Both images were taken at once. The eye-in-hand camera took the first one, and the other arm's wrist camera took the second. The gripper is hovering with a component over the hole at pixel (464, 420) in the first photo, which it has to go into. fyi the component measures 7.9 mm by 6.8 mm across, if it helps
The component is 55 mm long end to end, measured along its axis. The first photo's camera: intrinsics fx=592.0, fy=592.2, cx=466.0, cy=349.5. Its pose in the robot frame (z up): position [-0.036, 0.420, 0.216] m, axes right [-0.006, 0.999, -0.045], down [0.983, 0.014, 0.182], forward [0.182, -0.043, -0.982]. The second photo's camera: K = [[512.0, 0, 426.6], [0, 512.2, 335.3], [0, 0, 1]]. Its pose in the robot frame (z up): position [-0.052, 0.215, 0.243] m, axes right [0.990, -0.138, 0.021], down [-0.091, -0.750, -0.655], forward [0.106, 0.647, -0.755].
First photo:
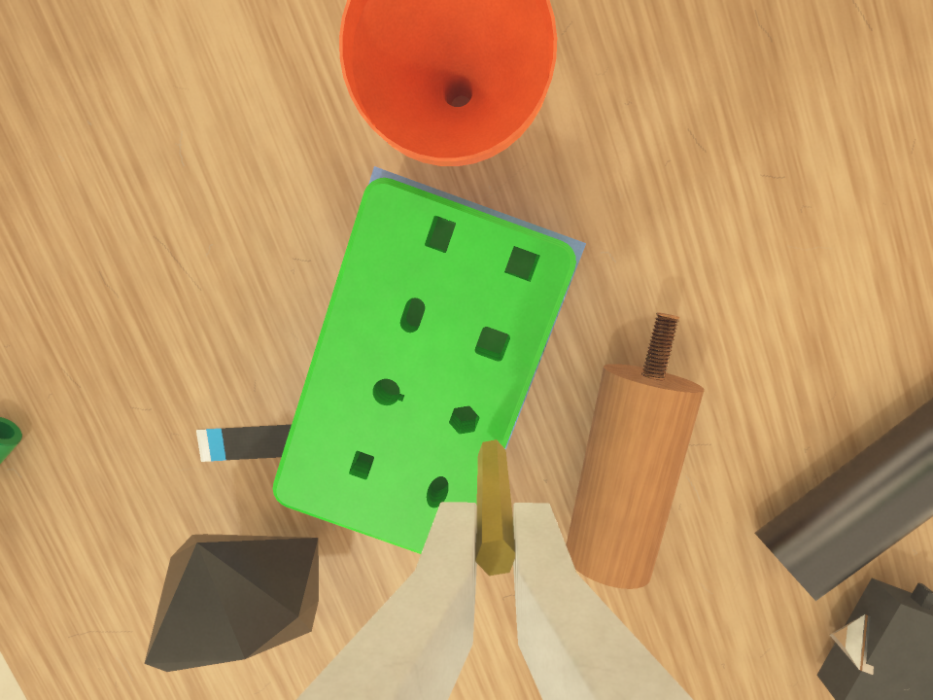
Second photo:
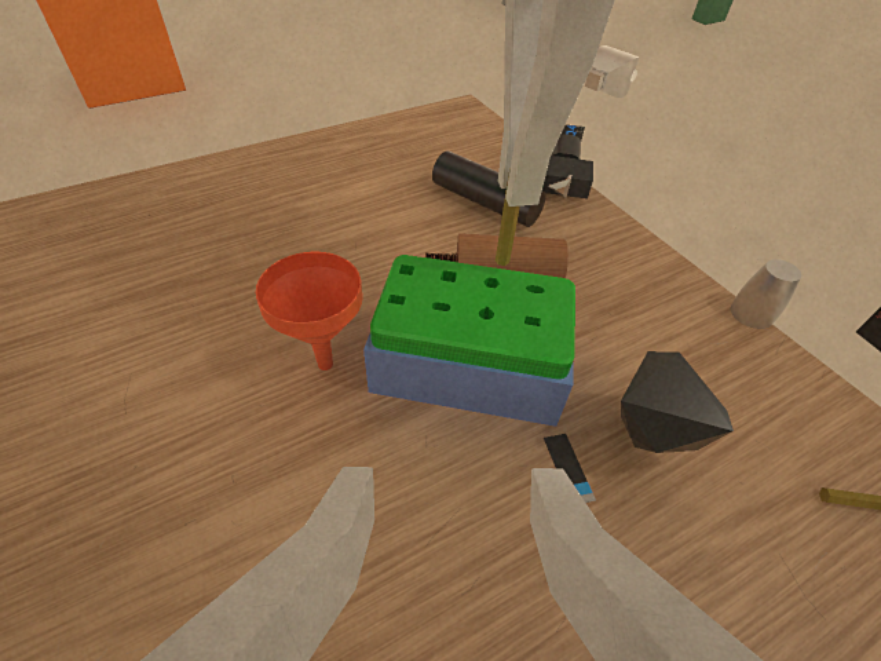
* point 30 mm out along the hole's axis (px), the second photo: (498, 238)
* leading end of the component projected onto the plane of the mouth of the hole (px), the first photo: (491, 443)
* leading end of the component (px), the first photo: (491, 452)

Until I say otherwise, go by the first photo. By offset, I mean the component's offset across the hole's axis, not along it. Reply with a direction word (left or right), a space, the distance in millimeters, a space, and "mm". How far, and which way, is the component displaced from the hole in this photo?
right 9 mm

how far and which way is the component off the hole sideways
9 mm right
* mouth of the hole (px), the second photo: (491, 282)

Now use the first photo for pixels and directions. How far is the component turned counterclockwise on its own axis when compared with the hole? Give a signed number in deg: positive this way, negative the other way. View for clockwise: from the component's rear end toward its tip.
0.9
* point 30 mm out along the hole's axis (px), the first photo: (458, 457)

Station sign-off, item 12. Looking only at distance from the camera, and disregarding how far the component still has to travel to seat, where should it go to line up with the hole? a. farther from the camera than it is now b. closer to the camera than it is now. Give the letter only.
b

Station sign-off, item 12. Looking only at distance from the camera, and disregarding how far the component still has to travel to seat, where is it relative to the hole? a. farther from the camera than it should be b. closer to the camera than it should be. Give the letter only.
a
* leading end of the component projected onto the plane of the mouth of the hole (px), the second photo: (500, 271)

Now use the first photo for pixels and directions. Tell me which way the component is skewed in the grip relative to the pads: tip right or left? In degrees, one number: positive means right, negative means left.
-1.0
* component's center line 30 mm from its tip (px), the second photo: (510, 214)
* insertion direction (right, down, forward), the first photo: [0.05, -0.18, 0.98]
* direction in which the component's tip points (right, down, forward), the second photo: [-0.02, 0.67, 0.74]
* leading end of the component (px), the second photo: (502, 261)

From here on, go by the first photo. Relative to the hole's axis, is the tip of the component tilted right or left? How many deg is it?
left, 1.0°
